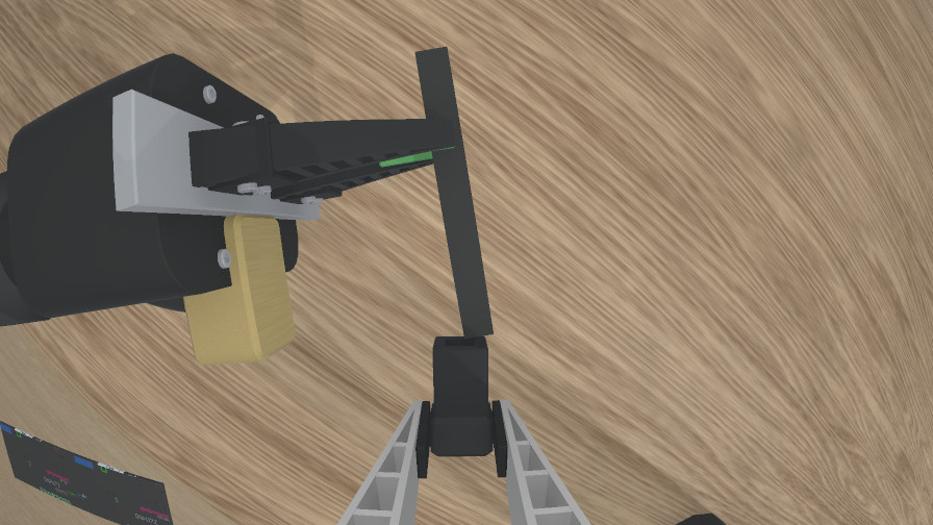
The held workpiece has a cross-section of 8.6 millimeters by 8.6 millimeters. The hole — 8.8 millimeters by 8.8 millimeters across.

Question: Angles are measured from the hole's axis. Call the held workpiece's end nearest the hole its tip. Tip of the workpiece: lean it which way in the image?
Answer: Left
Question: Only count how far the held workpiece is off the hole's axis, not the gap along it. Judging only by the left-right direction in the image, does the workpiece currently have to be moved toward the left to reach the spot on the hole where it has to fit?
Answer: Yes
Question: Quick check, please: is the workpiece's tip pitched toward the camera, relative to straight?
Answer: No
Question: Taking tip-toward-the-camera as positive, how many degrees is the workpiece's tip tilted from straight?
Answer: -11 degrees
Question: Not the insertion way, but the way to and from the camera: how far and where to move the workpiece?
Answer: 4.6 mm closer to the camera
